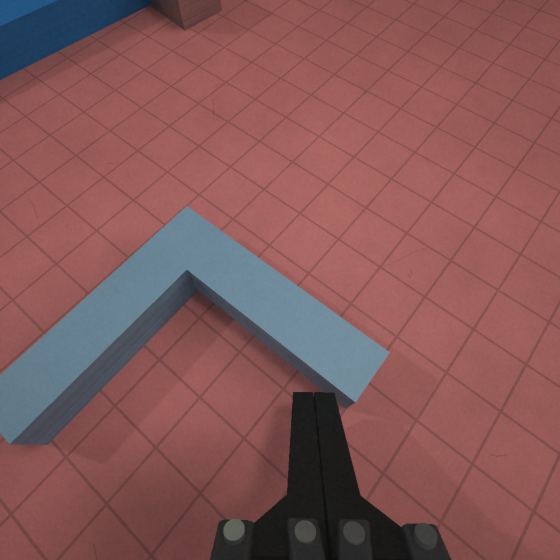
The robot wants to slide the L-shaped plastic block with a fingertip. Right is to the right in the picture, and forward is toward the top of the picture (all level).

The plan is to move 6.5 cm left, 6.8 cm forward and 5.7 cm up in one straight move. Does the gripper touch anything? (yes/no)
no

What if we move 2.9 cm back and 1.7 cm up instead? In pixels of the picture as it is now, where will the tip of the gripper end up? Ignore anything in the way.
[321, 525]

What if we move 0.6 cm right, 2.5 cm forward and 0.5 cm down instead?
[325, 346]
